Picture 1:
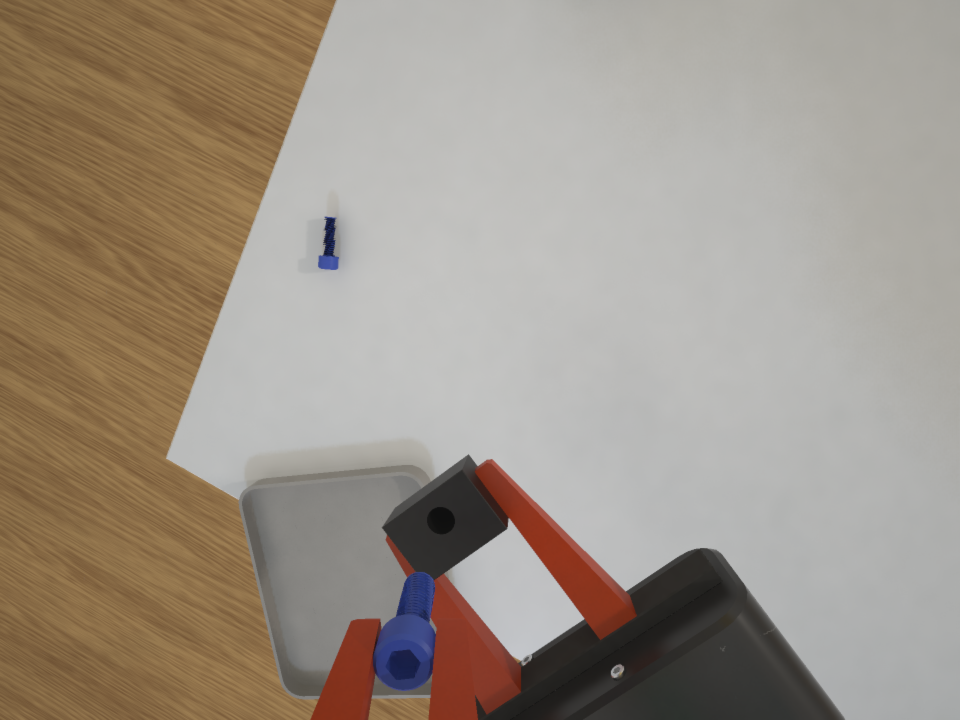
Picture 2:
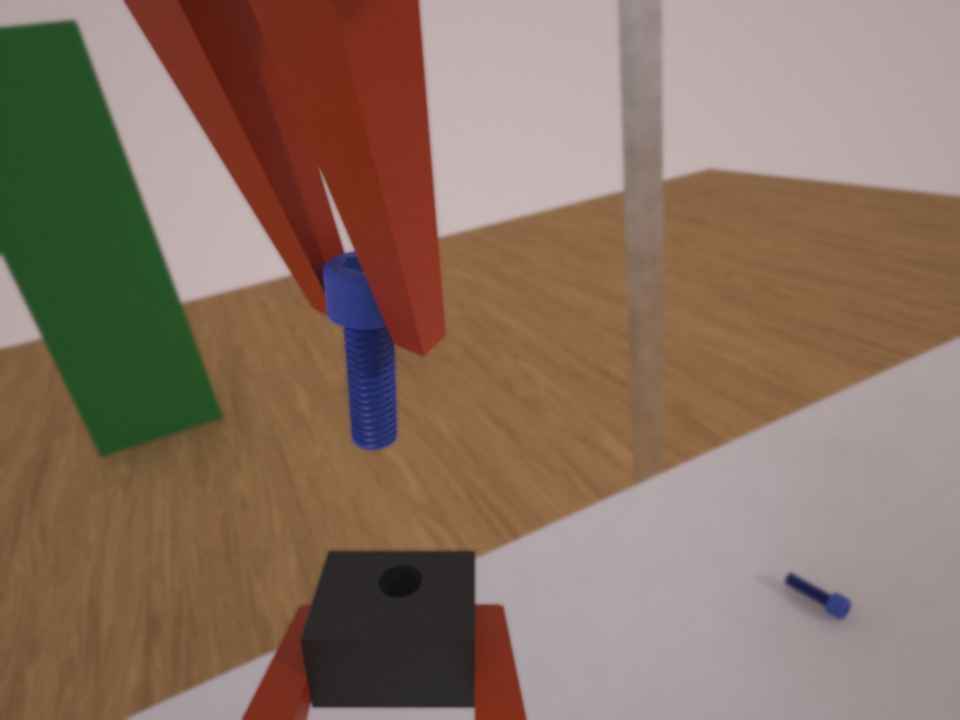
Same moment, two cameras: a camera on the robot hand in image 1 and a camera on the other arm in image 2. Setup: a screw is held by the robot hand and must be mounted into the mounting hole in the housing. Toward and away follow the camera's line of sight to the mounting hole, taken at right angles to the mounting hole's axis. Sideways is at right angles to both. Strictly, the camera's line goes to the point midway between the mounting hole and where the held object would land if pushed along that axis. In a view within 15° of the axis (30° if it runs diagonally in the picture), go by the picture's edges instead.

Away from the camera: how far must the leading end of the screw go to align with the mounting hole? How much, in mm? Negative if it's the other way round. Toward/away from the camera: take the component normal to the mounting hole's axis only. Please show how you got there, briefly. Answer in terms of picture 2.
Picture 2: tip at [374, 437], mounting hole at [400, 580]
Picture 1: tip at [419, 585], mounting hole at [440, 520]
Let g be the gap along the axis, d the offset away from picture 2's camera, and s the offset to the right in picture 2
s ≈ -2.6 mm
In picture 2 it looks 23.9 mm out along the axis: 0.71 g + 0.7 d + 0.01 s = 23.9
In picture 1 it looks 1.5 mm across the axis (right is positive): -0.94 d + 0.34 s = 1.5
Solving: g = 36.2 mm, d = -2.5 mm
Final answer: +2.5

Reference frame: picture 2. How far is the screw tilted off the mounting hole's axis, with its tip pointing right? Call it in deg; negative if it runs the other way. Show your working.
Tip at [374, 437]
20 mm back along its center line: [369, 334]
If it were straight, that would be at [365, 330]
The difference has a component of 3.7 px right
At about 6.42 px/mm, that's 3.7 / 6.42 = 0.6 mm
Its rear end leans asin(0.6 / 20) = 2° that way, so its tip points left
Final answer: -2

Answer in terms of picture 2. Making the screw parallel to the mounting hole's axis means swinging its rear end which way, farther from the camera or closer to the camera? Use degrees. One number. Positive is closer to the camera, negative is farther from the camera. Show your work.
If it were straight, the screw would be seen about 58° from end-on
It's seen about 53° from end-on
Its rear end leans 58 - 53 = 5° closer to the camera, so its tip points farther from the camera
Final answer: -5

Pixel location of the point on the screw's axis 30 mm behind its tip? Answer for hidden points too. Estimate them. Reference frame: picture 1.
[404, 658]

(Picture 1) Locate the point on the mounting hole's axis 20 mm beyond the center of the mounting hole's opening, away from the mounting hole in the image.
[430, 546]

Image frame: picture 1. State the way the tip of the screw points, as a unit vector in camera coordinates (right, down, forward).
[0.01, -0.13, 0.99]

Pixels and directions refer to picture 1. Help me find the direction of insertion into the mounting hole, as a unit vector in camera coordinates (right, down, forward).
[0.09, -0.10, 0.99]

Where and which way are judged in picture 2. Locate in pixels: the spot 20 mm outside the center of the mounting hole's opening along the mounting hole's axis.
[394, 501]

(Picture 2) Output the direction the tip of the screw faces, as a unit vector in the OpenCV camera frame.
[-0.04, 0.87, 0.49]

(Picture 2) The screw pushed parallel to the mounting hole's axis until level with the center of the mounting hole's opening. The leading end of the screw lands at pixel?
[388, 592]

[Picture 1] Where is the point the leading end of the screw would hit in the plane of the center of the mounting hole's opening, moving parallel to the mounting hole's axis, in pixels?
[441, 532]

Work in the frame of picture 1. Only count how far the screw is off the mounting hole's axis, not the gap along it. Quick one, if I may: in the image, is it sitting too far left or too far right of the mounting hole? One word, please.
right

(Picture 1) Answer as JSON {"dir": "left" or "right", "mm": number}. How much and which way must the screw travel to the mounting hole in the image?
{"dir": "left", "mm": 1.5}
